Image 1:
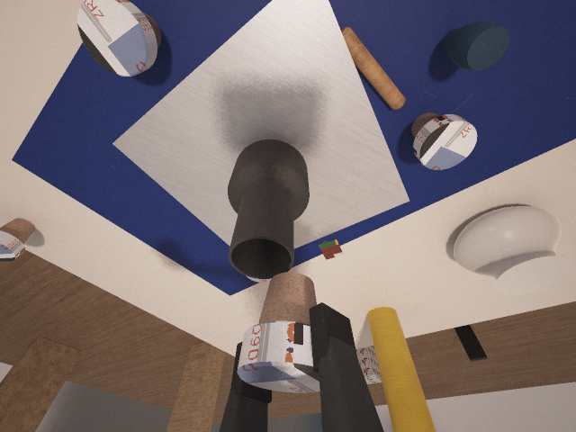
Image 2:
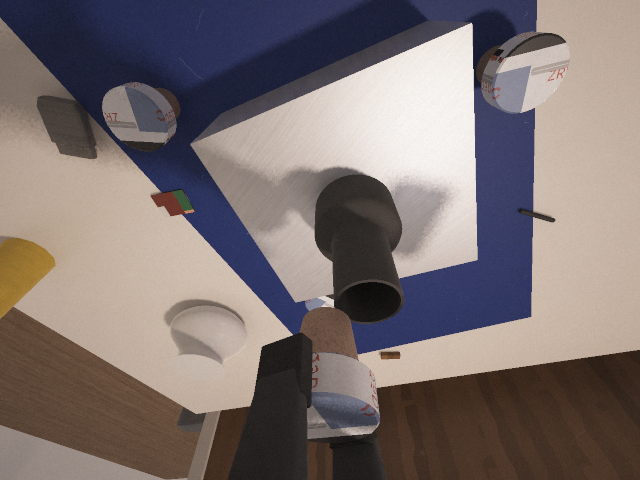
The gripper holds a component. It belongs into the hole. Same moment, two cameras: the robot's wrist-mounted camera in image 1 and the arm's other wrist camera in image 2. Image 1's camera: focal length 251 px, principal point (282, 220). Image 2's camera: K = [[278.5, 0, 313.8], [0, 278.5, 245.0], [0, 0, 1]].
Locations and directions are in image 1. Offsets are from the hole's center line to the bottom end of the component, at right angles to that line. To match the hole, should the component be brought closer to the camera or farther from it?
Closer

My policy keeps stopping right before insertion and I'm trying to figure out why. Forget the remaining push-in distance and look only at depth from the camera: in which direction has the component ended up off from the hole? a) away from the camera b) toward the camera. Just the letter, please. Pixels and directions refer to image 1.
a

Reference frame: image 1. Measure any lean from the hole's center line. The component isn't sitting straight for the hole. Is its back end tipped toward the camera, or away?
Away

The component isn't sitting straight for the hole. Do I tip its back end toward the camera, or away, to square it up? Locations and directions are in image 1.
Toward

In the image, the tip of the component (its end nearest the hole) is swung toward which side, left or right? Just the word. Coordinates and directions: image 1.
right

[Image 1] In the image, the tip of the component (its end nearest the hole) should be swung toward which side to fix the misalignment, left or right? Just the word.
left

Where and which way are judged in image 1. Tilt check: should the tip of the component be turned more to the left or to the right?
left

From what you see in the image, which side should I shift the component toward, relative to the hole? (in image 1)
The left

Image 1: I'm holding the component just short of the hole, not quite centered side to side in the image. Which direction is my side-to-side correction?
Leftward.

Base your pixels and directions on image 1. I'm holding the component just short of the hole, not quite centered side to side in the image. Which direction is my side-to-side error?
Rightward.
